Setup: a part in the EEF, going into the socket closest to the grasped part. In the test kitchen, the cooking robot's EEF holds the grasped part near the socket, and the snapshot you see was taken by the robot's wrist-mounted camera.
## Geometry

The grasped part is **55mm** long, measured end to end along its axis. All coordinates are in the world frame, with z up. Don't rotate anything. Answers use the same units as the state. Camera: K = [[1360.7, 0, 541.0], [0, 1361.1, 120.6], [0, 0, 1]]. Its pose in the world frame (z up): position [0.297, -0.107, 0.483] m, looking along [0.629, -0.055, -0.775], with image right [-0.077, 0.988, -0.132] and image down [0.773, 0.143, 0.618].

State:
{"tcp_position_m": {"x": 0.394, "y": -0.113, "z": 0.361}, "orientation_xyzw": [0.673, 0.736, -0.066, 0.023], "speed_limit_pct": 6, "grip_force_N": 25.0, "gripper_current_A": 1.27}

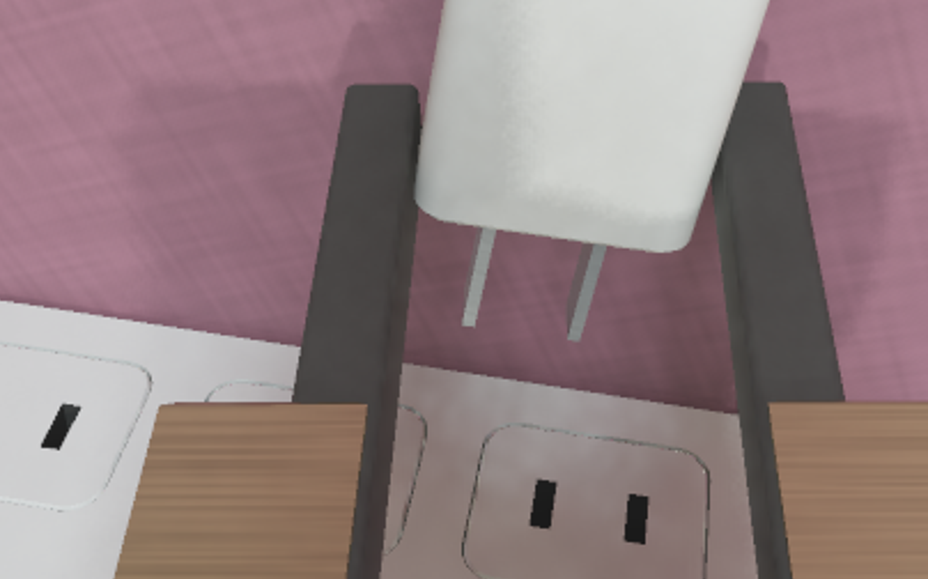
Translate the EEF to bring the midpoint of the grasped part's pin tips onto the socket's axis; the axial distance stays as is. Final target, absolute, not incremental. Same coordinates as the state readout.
{"x": 0.394, "y": -0.101, "z": 0.363}

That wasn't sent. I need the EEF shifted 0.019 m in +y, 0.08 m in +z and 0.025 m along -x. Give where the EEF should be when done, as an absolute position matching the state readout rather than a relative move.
{"x": 0.369, "y": -0.094, "z": 0.441}
